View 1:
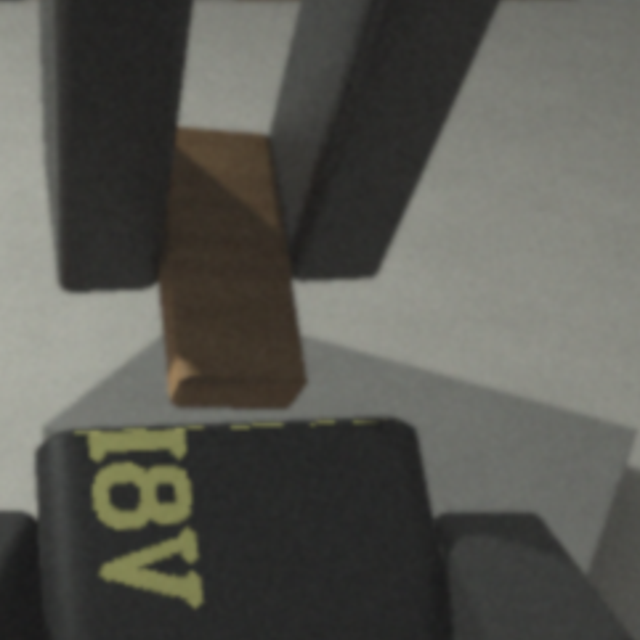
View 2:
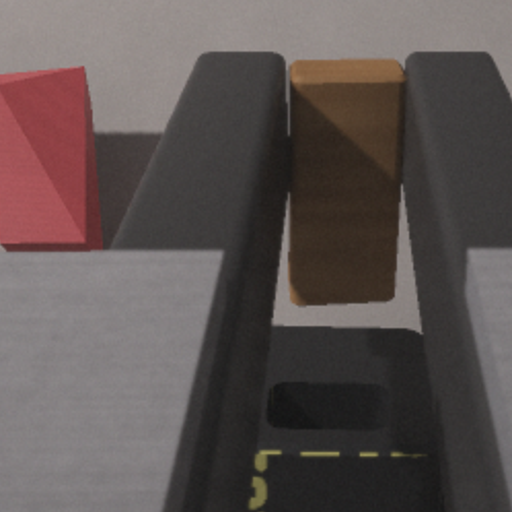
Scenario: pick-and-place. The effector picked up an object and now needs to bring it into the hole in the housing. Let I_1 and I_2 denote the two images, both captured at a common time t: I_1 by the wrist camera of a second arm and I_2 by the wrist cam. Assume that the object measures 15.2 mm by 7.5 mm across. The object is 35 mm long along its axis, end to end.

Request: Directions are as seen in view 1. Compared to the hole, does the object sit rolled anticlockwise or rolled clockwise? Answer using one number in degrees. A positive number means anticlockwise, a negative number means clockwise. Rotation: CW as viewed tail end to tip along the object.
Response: 7
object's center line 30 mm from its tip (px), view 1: (211, 179)
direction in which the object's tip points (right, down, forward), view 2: [-0.03, 0.92, 0.40]
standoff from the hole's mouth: 12.0 mm
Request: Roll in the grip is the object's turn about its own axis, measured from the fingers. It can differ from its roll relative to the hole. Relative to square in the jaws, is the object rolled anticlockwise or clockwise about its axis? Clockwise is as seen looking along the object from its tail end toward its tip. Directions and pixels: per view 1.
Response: anticlockwise
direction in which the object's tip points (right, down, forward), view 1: [0.12, 0.94, -0.31]
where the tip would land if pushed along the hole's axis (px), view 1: (251, 492)
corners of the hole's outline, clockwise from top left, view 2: (269, 381), (388, 384), (391, 430), (264, 428)
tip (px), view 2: (341, 291)
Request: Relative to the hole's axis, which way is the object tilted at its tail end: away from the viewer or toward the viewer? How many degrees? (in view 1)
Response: toward, 1°
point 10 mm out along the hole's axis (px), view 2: (330, 346)
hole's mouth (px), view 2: (328, 405)
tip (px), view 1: (239, 397)
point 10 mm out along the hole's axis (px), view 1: (242, 367)
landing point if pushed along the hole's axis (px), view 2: (338, 358)
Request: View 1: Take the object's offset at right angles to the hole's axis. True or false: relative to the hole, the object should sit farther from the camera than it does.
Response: False
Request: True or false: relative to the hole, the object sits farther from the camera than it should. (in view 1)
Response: True
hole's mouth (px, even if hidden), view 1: (253, 453)
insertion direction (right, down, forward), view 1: [0.12, 0.93, -0.34]
